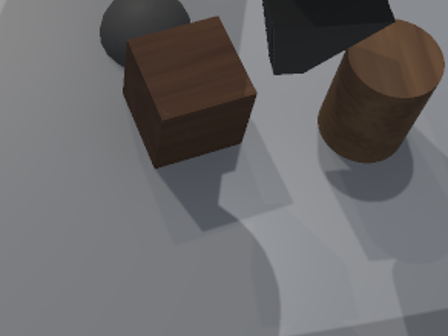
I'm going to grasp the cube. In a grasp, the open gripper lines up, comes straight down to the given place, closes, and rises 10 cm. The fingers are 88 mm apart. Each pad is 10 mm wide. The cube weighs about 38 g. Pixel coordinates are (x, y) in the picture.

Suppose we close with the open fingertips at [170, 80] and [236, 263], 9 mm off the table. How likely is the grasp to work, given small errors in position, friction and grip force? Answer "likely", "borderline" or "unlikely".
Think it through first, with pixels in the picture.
Way in: a finger hits the cube at [166, 39].
Answer: unlikely
